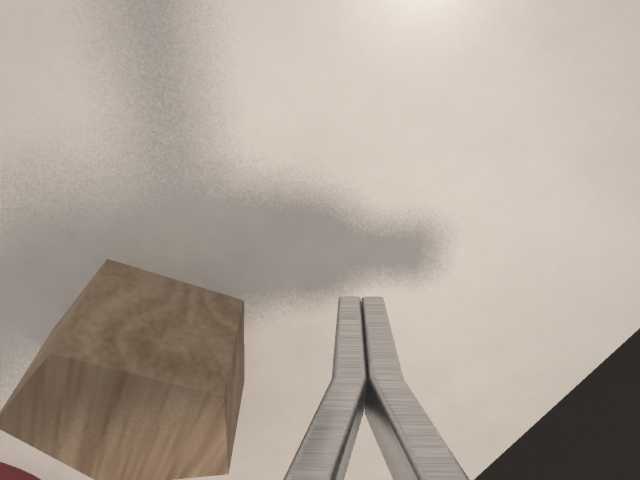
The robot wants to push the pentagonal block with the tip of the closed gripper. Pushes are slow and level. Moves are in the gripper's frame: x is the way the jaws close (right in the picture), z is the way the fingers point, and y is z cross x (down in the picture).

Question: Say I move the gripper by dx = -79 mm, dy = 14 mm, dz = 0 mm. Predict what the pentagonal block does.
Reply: It slides, and turns counterclockwise by about 25° (seen from above).

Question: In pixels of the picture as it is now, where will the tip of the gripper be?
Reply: (84, 346)

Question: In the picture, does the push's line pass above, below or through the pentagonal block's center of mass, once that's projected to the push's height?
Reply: Above it
